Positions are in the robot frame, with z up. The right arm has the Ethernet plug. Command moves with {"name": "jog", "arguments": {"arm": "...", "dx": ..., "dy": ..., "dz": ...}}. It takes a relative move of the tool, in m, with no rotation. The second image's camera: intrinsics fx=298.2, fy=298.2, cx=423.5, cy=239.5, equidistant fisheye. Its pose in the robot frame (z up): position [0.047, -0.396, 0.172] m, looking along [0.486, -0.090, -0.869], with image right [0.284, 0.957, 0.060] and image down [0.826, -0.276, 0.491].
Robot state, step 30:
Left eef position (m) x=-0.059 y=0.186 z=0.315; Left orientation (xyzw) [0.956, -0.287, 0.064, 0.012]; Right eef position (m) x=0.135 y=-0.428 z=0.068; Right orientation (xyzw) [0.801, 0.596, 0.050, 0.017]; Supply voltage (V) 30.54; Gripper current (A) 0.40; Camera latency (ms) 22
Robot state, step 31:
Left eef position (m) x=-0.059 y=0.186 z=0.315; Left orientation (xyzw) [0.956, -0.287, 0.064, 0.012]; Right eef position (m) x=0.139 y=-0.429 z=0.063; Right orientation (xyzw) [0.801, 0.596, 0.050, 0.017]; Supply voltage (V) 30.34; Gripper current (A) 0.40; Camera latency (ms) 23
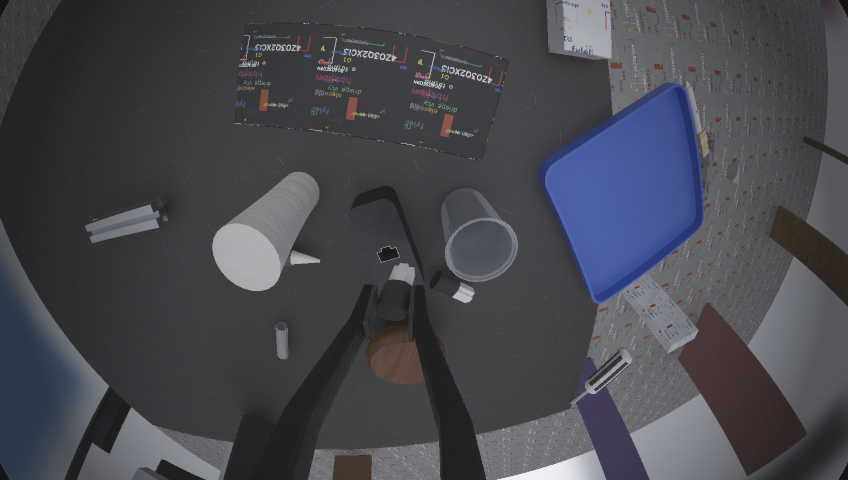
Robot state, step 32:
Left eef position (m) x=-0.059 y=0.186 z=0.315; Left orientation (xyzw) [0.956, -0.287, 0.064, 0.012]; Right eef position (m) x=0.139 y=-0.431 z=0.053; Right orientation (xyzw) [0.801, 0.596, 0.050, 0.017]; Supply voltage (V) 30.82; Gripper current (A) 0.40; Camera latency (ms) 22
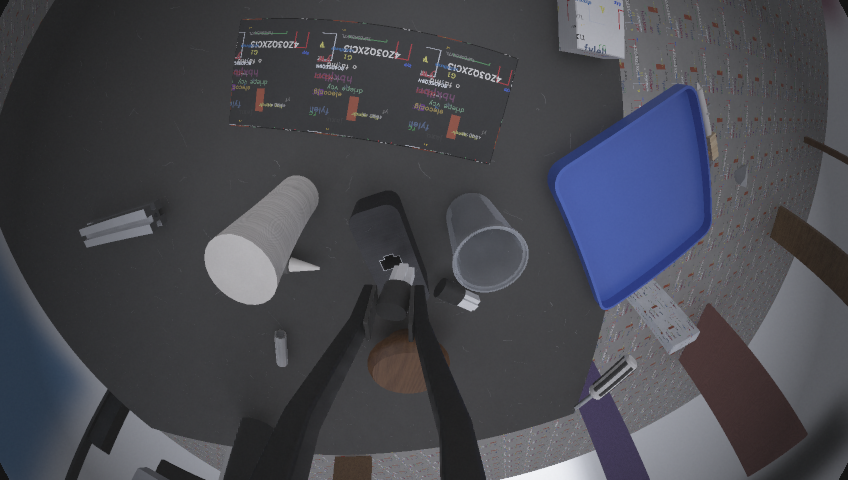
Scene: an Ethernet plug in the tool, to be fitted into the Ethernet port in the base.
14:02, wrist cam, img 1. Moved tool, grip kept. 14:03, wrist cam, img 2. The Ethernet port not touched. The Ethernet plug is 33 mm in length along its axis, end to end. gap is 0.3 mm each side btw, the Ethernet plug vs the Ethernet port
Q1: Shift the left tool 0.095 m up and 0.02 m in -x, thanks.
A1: {"name": "jog", "arguments": {"arm": "left", "dx": -0.020, "dy": 0.000, "dz": 0.095}}
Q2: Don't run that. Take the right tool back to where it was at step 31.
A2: {"name": "jog", "arguments": {"arm": "right", "dx": 0.000, "dy": 0.002, "dz": 0.010}}
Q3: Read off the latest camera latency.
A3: 22 ms
